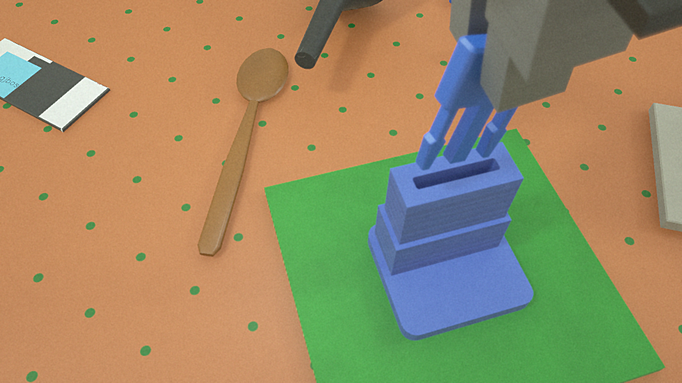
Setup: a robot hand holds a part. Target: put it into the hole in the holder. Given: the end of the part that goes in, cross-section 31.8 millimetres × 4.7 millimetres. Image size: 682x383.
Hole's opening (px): x=456, y=173
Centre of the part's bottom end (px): x=453, y=158
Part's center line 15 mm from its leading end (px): x=471, y=124
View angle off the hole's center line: 38 degrees
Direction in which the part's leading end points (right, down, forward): [-0.23, 0.67, 0.71]
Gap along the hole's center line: 15 mm
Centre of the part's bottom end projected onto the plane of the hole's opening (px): x=445, y=184
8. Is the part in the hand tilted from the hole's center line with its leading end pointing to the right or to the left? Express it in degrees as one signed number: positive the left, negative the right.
9
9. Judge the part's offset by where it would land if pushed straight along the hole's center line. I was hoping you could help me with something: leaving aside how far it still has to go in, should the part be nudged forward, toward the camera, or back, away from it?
back
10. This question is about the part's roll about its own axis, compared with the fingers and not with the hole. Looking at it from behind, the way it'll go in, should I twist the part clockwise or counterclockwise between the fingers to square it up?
clockwise
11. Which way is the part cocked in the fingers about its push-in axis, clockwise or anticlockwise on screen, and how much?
anticlockwise, 7°
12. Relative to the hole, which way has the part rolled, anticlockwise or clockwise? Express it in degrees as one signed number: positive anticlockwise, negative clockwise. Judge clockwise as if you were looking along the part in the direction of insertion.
9
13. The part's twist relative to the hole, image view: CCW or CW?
CCW
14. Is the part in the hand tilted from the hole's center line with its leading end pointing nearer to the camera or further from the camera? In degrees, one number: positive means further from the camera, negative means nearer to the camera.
-13
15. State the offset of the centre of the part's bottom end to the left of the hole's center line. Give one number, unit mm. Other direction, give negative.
3
